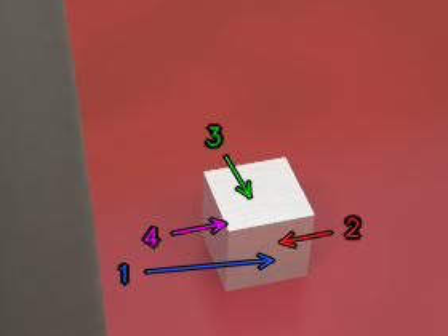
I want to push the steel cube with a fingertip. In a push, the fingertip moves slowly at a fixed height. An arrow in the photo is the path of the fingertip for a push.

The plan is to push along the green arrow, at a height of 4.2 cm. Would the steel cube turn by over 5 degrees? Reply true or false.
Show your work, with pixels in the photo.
The push goes from [225, 156] to [249, 196].
In the photo, it goes mostly down.
The center of mass is at [255, 224]. Projected to the push's height, it's at [256, 207].
The push's line passes through the center of mass.
Pushing down, through the center of mass, slides it with almost no turn.
Answer: false
